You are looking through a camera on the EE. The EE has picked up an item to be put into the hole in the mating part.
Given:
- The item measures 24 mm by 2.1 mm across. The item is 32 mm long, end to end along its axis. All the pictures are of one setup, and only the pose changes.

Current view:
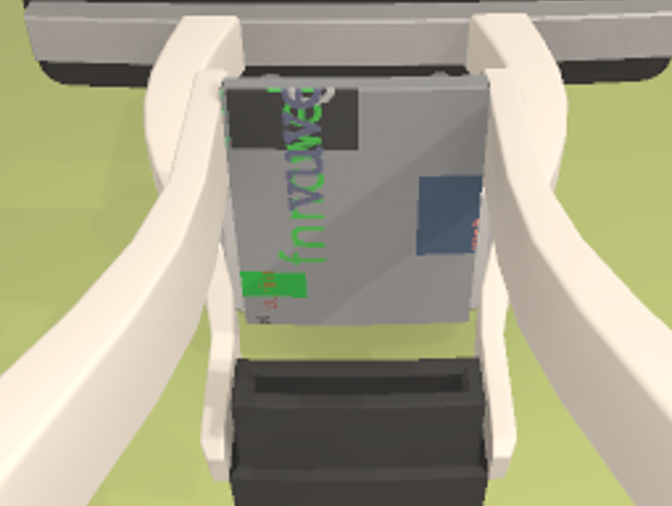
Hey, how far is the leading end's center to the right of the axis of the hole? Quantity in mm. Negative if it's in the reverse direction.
0.0

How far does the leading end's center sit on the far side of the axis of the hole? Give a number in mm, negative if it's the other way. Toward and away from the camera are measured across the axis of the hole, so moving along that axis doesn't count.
0.0

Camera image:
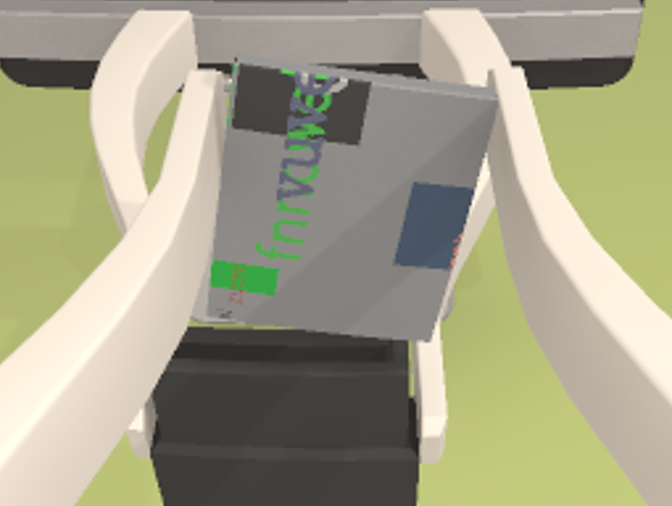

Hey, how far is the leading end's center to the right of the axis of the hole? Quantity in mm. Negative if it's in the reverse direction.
+4.6

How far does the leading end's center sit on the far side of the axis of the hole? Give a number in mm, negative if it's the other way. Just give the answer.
-2.7
